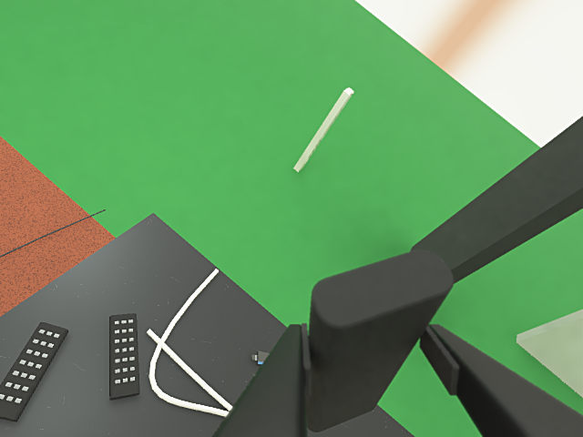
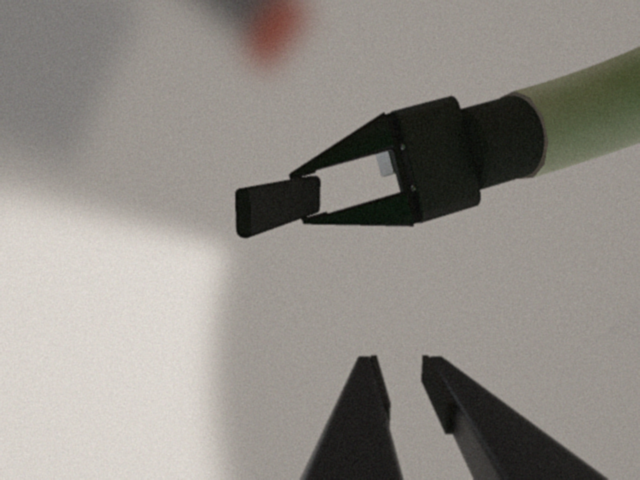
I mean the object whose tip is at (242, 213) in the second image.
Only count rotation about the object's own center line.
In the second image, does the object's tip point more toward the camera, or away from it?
Toward
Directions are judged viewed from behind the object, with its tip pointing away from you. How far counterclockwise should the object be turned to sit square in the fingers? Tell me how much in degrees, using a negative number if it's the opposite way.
-19.4
